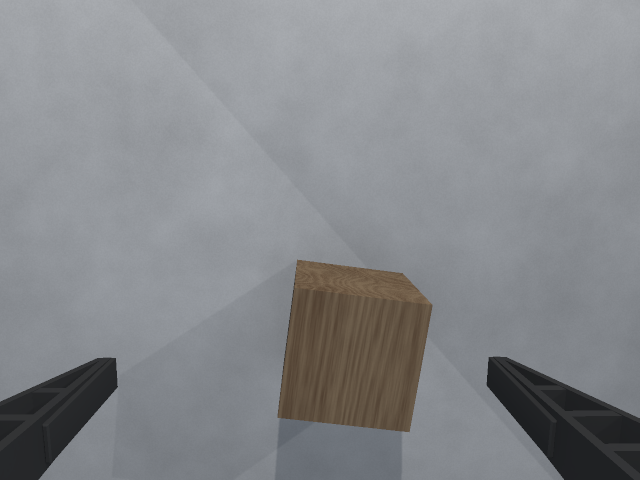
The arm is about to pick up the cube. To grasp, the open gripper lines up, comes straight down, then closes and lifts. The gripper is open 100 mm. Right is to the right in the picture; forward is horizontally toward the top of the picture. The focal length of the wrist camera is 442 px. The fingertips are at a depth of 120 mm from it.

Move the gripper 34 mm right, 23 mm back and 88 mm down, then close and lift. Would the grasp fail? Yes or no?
No

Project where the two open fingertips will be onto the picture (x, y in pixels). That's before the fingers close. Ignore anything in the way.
(271, 334) and (480, 334)

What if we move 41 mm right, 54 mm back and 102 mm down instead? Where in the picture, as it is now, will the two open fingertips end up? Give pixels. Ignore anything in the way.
(288, 381) and (479, 380)

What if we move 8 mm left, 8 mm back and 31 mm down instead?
(134, 355) and (427, 354)
